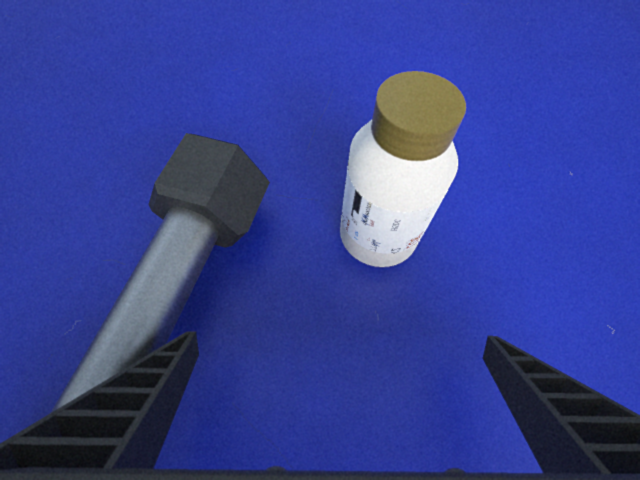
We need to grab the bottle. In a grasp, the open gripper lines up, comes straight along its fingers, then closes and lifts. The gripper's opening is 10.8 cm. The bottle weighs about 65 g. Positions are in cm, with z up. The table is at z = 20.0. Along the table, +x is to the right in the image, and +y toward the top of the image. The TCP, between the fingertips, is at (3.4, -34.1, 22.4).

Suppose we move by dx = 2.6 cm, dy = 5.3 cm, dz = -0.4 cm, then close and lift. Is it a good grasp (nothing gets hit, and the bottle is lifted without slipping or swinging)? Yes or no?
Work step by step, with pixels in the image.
Open fingertips: (275, 227) and (512, 231)
Their height above the table: 2.0 cm
Way in: clear.
The fingers overlap it by 1.7 cm from their tips.
Width at the pads: 3.6 cm
Once gripped, the pads press on it about 25° from head-on.
Weight: about 65 g
Center of mass: (392, 188)
The pads can hold that.
Answer: Yes

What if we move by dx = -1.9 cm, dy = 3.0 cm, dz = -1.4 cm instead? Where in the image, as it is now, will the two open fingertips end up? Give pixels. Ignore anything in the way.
(174, 282) and (416, 285)

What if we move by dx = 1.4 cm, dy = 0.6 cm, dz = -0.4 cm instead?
(238, 330) and (512, 334)
